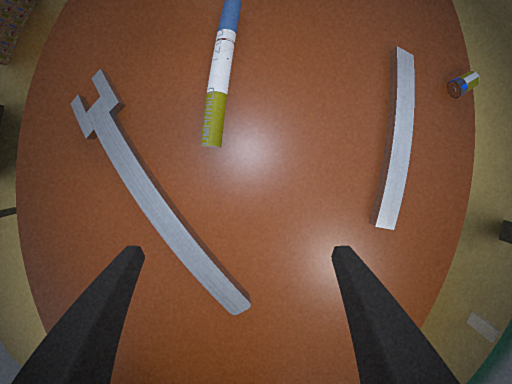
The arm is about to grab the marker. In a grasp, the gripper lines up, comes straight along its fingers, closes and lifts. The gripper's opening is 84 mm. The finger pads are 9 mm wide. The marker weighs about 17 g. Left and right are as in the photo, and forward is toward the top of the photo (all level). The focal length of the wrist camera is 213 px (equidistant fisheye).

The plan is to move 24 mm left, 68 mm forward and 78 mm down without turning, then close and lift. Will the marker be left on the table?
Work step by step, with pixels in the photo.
Open fingertips: (161, 129) and (267, 124)
Their height above the table: 8 mm
Way in: clear.
The fingers overlap it by 10 mm from their tips.
Width at the pads: 16 mm
Once gripped, the pads press on it about 10° from head-on.
Weight: about 17 g
Center of mass: (221, 62)
The pads can hold that.
Answer: No.

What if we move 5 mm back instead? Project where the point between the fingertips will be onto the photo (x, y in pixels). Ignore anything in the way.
(234, 267)

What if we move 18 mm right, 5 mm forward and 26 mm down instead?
(273, 226)
